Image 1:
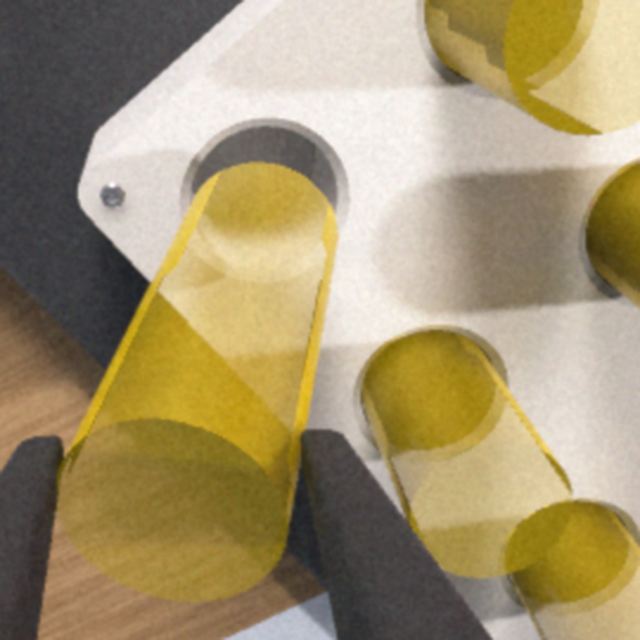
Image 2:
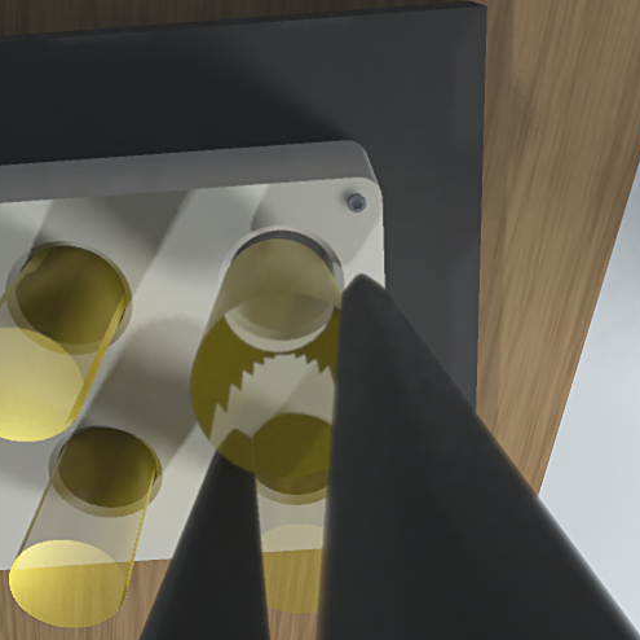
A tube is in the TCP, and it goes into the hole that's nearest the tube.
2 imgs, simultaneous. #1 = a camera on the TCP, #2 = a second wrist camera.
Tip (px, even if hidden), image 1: [262, 232]
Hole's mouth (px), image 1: [264, 203]
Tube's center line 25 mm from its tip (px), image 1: [235, 311]
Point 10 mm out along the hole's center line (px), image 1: [270, 221]
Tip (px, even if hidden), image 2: [278, 295]
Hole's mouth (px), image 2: [281, 284]
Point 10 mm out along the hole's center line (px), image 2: [281, 304]
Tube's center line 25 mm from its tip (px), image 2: [280, 319]
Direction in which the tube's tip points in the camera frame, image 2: [-0.04, -0.15, 0.99]
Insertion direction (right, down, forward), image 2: [-0.02, -0.40, 0.91]
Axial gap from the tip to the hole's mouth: 10 mm
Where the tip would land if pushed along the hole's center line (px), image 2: [278, 276]
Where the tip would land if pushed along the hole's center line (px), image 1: [256, 213]
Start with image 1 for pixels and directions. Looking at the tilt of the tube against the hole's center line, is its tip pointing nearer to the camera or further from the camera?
Nearer
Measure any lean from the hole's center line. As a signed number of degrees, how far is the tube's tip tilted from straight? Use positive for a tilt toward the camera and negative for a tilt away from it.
+4°
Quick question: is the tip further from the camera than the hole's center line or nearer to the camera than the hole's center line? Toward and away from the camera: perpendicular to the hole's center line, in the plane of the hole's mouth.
Further
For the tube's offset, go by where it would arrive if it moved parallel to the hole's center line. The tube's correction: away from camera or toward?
Toward the camera.
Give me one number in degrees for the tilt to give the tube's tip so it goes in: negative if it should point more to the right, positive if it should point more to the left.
+15°
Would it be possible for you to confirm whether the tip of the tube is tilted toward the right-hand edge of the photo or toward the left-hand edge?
It is tilted toward the right-hand edge.
